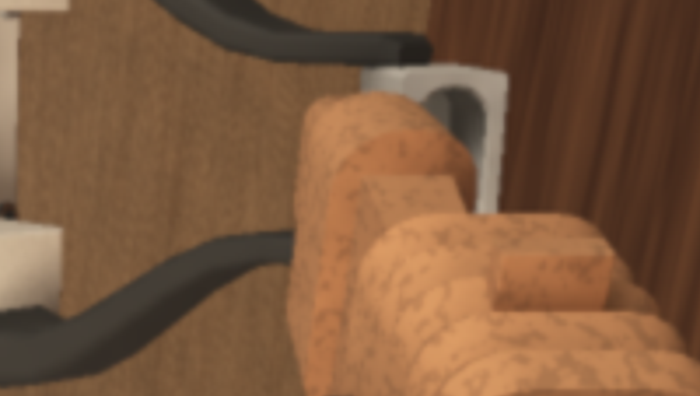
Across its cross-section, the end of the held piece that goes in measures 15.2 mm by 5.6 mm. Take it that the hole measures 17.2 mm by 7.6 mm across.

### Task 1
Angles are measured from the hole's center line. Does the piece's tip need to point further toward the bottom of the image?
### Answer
Yes
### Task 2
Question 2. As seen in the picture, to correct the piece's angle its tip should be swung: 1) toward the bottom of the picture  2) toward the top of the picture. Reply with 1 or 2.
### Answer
1
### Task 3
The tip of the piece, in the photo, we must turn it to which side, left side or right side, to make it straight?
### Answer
right
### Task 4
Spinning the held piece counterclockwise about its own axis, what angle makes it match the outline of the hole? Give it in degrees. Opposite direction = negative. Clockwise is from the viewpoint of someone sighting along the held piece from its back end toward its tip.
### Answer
0.5
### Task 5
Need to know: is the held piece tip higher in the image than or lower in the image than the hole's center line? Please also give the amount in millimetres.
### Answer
1.4 mm higher
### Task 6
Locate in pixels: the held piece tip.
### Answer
(324, 161)
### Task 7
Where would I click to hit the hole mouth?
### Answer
(448, 168)
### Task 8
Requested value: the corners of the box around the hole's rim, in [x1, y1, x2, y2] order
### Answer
[409, 89, 487, 246]
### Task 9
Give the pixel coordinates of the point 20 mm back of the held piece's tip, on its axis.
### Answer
(365, 241)
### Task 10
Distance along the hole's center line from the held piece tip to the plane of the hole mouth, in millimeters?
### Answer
Unclear from nearly end-on: roughly 6 to 29 mm. A look from the side would help.
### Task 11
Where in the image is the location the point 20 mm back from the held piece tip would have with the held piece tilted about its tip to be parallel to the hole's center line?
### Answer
(360, 180)
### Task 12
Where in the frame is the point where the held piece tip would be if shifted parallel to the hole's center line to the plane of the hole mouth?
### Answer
(309, 154)
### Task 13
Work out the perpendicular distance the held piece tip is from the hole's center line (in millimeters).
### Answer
15.2
